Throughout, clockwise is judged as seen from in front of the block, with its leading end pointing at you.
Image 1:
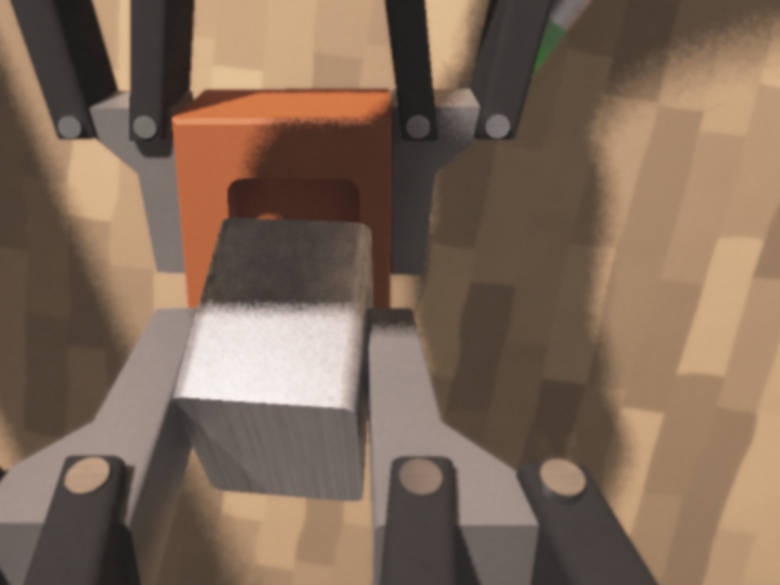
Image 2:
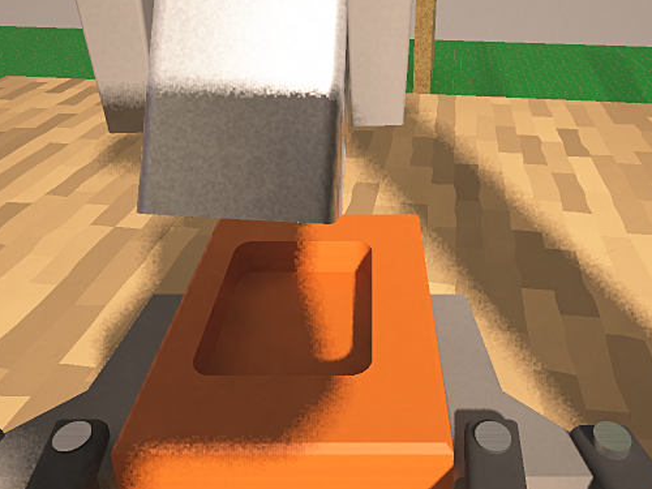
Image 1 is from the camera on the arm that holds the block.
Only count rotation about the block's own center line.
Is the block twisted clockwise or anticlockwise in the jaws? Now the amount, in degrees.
clockwise, 1.9°
